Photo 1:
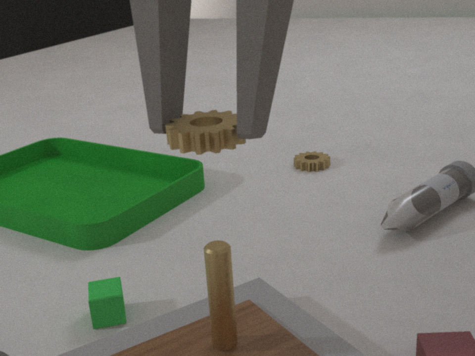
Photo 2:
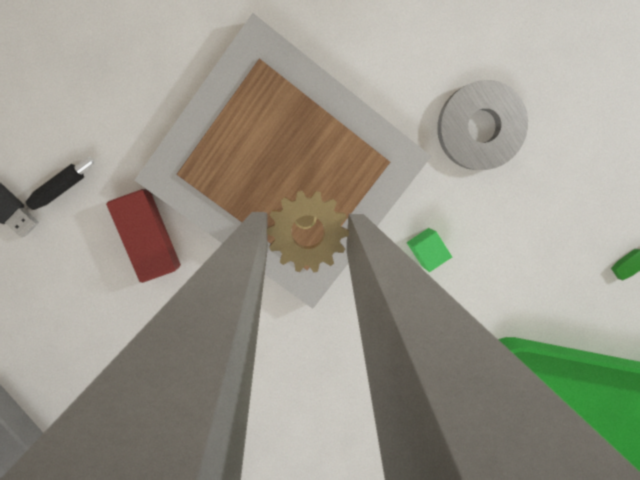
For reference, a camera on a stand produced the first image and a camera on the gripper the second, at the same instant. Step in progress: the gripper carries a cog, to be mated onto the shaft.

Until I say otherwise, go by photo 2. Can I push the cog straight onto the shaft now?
Yes. It's lined up and straight, so guide it straight on.
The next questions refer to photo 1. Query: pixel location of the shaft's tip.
[216, 245]
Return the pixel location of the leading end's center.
[207, 140]
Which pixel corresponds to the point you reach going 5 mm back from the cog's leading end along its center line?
[206, 127]
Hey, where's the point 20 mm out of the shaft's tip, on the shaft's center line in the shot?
[212, 197]
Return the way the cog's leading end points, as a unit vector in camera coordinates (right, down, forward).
[0.07, 0.92, 0.38]
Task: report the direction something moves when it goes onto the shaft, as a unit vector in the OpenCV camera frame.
[0.06, 0.93, 0.37]
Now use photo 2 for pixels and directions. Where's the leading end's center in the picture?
[307, 230]
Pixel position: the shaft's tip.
[305, 217]
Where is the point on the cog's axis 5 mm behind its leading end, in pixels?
[307, 231]
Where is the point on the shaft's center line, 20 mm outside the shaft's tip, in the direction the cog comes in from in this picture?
[305, 222]
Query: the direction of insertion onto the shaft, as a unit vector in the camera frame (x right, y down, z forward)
[-0.04, -0.15, 0.99]
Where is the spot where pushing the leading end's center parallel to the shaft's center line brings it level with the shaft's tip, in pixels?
[305, 217]
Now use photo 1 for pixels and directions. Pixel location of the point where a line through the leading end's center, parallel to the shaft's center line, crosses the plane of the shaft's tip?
[216, 245]
